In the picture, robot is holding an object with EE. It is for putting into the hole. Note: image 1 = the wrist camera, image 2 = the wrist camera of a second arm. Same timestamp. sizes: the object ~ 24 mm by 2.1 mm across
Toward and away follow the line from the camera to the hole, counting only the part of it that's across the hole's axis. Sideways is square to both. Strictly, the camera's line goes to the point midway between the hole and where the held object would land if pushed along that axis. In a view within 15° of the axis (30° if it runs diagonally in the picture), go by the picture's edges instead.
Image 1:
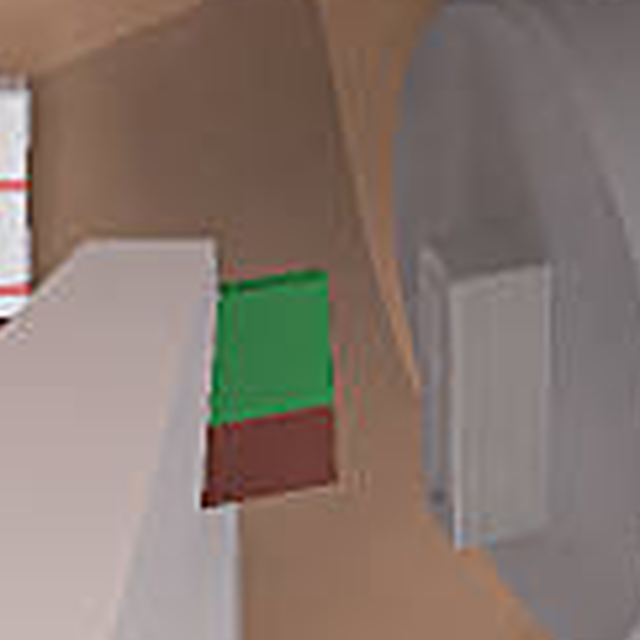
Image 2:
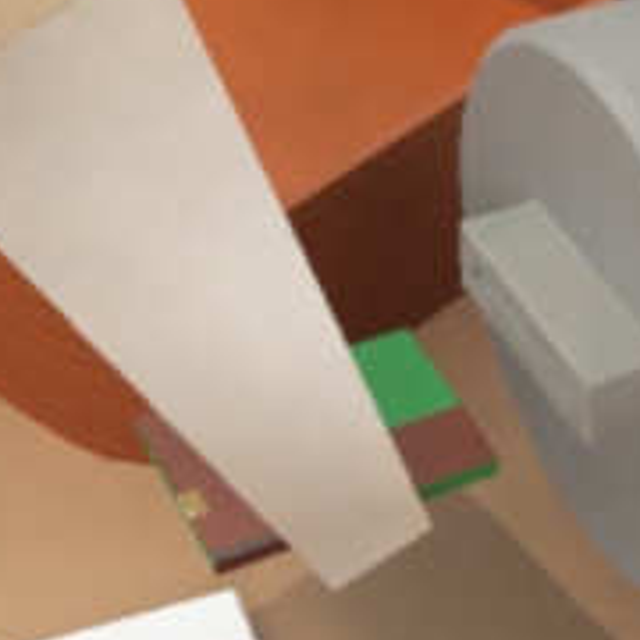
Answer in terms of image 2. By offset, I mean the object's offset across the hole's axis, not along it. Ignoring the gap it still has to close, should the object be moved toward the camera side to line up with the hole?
Yes

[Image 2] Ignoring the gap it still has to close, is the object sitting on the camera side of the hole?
No

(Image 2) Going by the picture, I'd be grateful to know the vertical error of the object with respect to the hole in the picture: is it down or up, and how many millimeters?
Down, 5 mm

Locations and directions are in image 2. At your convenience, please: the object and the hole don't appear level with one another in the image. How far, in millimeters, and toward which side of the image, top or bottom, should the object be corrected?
Toward the top, 5 mm

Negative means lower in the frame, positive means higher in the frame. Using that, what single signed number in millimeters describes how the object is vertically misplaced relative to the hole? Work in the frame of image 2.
-5 mm
